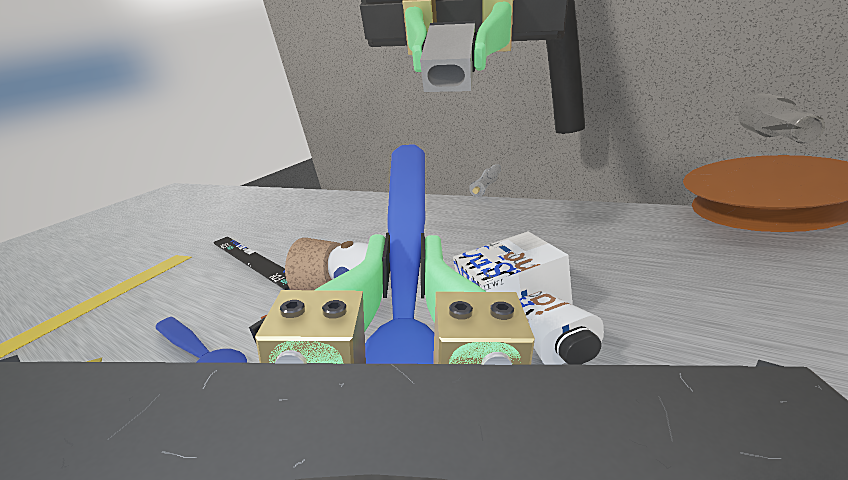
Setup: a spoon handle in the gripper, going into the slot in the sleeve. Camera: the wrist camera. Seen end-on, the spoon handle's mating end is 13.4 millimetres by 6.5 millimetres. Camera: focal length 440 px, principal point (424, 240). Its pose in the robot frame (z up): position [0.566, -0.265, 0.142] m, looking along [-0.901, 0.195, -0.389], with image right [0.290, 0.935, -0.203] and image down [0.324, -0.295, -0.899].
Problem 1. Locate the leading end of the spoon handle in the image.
(408, 148)
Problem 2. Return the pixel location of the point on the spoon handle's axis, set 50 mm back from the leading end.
(405, 244)
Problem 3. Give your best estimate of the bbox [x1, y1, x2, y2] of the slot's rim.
[427, 64, 464, 86]
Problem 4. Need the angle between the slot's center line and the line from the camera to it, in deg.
31 degrees
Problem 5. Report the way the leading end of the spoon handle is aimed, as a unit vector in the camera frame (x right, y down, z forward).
[0.00, -0.77, 0.63]
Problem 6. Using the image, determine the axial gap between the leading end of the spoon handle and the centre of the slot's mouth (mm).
59.1 mm
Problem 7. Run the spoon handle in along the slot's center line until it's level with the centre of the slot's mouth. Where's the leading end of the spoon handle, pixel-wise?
(427, 71)
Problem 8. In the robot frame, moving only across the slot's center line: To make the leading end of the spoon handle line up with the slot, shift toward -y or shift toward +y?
+y
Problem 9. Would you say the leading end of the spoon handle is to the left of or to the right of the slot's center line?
Left
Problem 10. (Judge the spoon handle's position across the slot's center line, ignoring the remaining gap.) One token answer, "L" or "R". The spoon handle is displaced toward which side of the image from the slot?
L
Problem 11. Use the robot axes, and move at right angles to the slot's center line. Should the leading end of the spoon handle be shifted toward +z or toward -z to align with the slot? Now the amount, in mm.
-z, 3.8 mm
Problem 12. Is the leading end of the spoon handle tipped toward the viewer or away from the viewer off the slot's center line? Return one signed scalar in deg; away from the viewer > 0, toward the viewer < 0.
2
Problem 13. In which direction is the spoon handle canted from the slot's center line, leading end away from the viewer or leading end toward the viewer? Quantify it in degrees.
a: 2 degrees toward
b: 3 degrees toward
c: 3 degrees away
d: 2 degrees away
d
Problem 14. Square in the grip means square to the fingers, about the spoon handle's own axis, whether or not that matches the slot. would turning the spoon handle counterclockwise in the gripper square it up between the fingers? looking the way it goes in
no
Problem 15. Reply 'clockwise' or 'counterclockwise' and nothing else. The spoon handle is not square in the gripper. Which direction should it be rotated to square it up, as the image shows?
clockwise
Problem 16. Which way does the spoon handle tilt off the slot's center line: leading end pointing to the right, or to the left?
Left
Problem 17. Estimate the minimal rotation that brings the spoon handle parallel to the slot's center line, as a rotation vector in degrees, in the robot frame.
[-4, 0, -7]
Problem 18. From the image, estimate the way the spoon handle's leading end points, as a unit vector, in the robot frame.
[-0.82, 0.35, 0.45]
